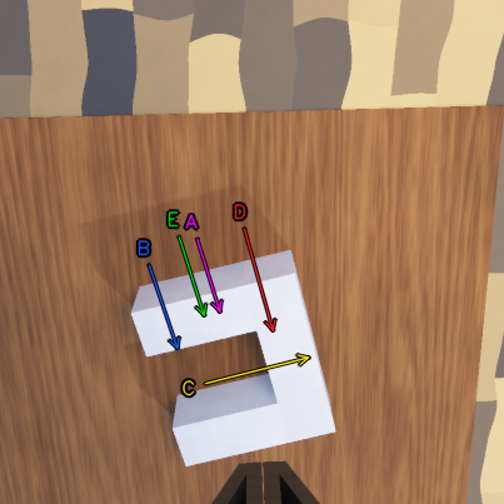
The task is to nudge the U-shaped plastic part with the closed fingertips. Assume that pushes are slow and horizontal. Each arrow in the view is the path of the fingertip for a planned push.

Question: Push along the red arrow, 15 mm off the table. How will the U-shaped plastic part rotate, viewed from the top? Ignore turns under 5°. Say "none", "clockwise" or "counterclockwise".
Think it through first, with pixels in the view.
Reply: The push goes from (244, 228) to (272, 330).
In the view, it goes mostly down.
The center of mass is at (248, 356).
The push's line passes right of the center of mass.
Pushing down, right of the center of mass, turns it clockwise.
Answer: clockwise
